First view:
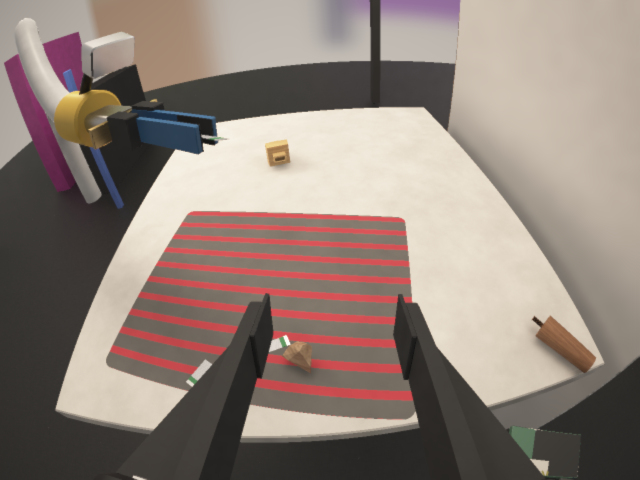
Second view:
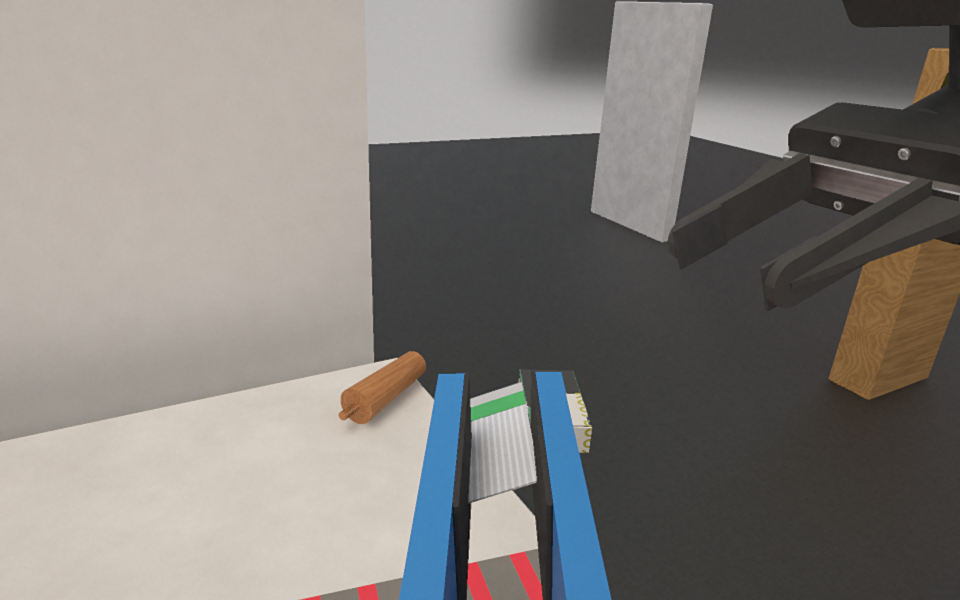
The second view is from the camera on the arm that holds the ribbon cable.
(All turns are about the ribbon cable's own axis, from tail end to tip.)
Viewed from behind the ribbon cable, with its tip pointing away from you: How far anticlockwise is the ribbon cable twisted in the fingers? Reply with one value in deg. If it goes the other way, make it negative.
18
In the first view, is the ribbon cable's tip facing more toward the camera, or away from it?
Toward
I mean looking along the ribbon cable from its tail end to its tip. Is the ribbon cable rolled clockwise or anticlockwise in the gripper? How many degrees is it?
Anticlockwise, 18°
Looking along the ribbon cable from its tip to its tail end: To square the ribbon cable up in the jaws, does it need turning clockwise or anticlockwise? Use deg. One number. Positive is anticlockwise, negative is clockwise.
18
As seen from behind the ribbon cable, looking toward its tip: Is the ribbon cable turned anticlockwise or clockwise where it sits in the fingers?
Anticlockwise
